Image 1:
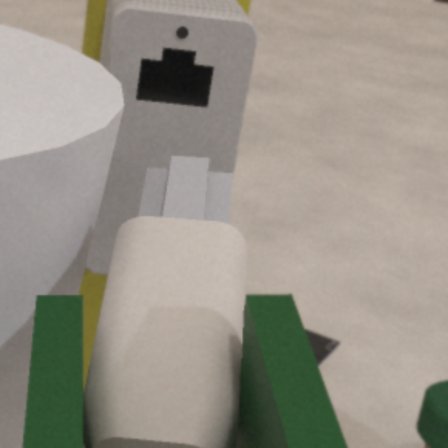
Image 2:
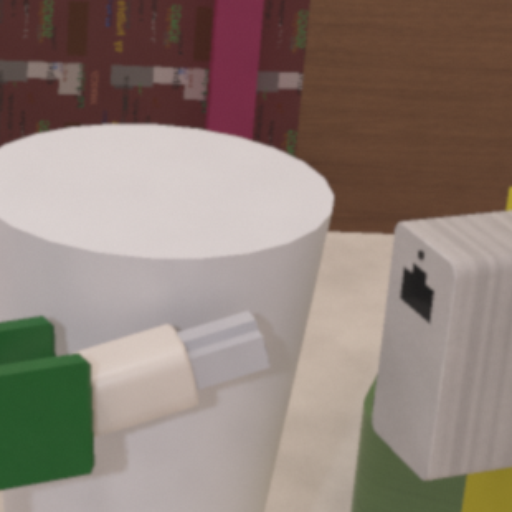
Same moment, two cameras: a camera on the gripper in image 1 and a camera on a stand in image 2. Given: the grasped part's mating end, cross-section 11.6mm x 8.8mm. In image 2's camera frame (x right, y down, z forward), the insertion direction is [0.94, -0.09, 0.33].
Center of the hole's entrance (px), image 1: (174, 83)
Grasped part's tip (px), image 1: (189, 189)
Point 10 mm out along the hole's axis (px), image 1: (180, 100)
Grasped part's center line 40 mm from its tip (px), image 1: (161, 407)
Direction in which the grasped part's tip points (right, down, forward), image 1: [0.14, -0.58, 0.80]
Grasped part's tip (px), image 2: (258, 340)
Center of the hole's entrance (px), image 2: (416, 294)
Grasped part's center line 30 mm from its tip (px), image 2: (109, 386)
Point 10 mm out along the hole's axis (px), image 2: (371, 300)
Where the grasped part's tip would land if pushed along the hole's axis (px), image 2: (413, 321)
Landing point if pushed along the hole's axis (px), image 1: (170, 116)
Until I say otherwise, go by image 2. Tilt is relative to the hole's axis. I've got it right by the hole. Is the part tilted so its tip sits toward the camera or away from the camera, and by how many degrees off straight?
Tip toward the camera, 14°
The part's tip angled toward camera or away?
toward
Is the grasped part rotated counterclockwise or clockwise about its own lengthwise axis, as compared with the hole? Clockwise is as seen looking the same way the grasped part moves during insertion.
Counterclockwise
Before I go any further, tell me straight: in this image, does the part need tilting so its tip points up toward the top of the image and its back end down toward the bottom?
No
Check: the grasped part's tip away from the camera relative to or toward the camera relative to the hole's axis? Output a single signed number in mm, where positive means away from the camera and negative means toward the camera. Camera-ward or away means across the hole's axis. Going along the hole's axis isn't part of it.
3
